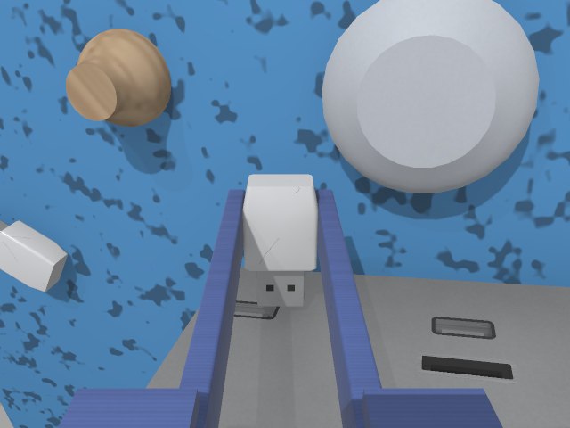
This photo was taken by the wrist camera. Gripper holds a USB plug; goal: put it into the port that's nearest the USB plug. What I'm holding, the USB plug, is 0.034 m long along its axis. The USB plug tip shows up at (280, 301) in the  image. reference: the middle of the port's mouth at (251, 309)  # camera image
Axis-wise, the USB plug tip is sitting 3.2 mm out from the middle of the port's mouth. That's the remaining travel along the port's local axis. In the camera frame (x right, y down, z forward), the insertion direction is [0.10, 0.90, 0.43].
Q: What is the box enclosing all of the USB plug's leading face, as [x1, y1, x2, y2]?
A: [257, 297, 303, 306]
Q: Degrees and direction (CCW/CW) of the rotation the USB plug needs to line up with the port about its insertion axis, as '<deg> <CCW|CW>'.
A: 15 CW
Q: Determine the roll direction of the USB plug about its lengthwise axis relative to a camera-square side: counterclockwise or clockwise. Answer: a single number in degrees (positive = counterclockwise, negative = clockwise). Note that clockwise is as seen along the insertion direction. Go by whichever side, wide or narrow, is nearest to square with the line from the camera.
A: 0
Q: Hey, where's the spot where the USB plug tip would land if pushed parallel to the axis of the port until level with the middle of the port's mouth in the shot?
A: (281, 312)
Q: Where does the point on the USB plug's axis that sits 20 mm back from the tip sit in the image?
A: (280, 233)
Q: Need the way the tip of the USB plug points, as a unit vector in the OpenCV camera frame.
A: [0.00, 0.91, 0.41]
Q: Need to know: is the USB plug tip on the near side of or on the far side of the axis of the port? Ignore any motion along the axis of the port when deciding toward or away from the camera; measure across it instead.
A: Near side
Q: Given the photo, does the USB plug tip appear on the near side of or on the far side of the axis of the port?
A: Near side
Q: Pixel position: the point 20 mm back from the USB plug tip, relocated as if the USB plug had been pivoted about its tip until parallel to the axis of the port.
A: (272, 234)
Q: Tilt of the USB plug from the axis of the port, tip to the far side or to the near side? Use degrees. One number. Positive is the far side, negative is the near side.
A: -1
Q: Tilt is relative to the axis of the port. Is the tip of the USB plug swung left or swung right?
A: It's swung left.
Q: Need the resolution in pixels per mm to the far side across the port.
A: 2.2
